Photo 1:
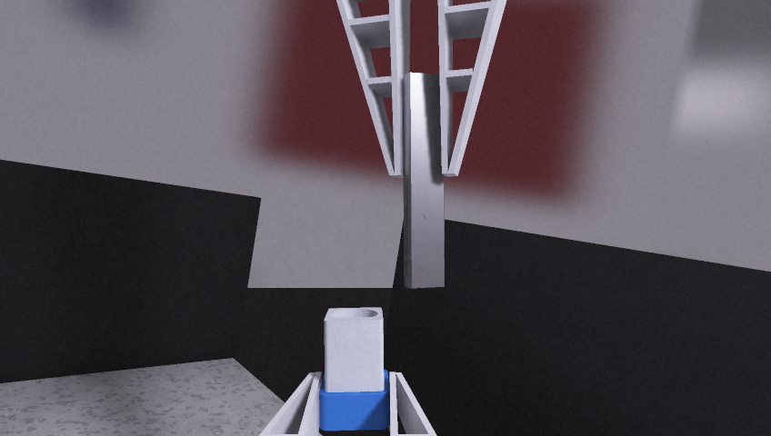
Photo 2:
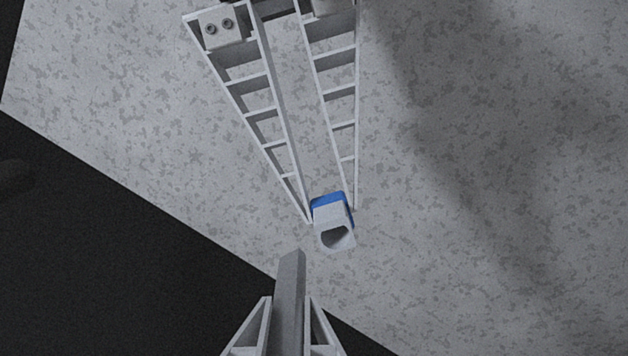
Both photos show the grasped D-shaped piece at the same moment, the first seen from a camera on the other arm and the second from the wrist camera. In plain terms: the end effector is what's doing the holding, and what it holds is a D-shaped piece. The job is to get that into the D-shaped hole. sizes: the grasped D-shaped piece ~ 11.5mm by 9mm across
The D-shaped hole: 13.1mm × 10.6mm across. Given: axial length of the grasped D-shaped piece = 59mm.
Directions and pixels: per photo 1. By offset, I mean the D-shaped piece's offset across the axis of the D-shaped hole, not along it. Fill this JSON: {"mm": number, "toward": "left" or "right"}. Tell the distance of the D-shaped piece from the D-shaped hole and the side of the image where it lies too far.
{"mm": 19.8, "toward": "right"}
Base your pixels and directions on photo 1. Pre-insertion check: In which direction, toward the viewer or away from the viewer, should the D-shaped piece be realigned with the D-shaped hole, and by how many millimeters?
Toward the viewer, 1.5 mm
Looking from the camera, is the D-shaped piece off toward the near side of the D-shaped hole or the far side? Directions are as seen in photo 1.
Far side
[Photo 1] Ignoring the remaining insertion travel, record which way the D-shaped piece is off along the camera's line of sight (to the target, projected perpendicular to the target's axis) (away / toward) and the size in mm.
Away, 1.5 mm
